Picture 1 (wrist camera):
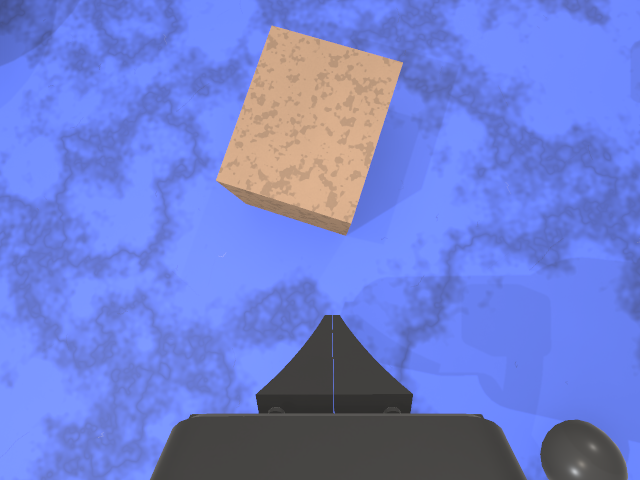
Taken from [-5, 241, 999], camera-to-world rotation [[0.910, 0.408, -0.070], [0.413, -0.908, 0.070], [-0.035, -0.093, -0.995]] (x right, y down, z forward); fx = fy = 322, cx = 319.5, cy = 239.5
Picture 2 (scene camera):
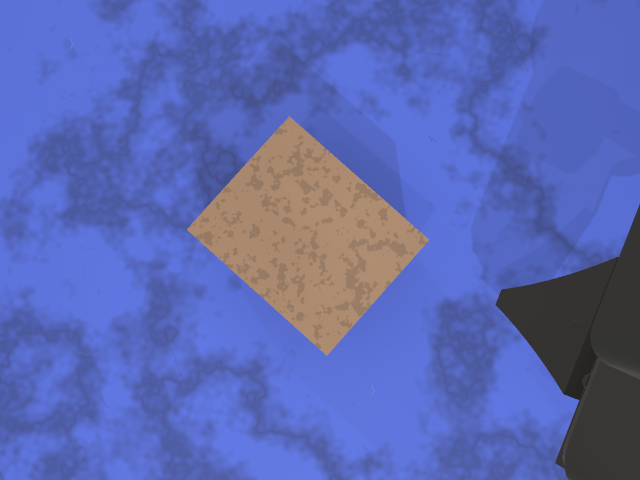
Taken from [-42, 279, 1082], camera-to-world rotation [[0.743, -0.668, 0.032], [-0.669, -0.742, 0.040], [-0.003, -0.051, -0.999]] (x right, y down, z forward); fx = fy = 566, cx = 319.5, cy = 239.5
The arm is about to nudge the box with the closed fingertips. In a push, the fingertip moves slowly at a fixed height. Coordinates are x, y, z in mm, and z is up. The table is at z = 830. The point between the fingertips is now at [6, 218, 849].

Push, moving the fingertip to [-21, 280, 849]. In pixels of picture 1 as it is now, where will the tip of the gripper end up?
[333, 180]

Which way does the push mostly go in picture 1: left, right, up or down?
up

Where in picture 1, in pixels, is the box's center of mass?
[313, 143]

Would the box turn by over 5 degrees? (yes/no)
yes

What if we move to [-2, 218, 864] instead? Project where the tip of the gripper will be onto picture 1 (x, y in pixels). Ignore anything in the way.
[314, 324]
